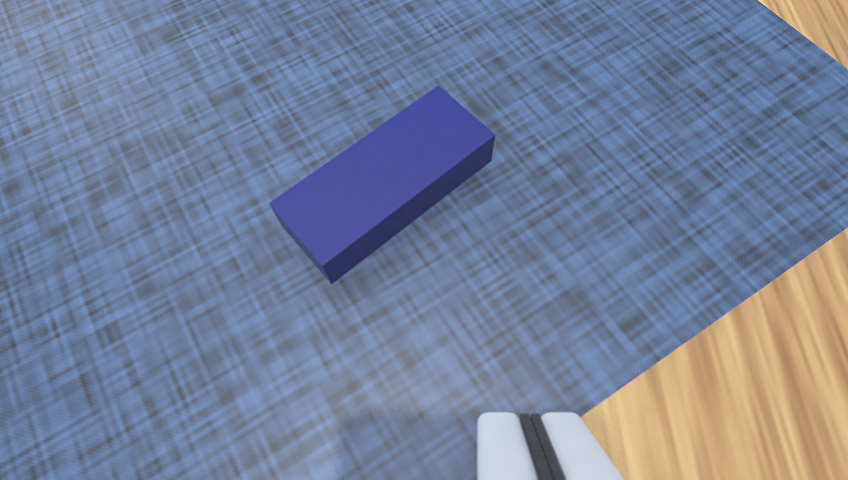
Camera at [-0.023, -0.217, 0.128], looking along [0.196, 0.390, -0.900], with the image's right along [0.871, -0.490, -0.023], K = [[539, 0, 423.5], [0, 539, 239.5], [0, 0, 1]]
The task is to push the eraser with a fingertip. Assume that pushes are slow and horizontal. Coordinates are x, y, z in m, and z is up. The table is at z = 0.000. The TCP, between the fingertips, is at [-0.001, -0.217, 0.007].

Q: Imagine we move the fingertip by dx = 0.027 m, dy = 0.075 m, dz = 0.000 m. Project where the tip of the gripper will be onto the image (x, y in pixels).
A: [454, 138]

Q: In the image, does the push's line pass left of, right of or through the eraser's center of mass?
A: Right of it

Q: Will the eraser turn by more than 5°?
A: Yes.
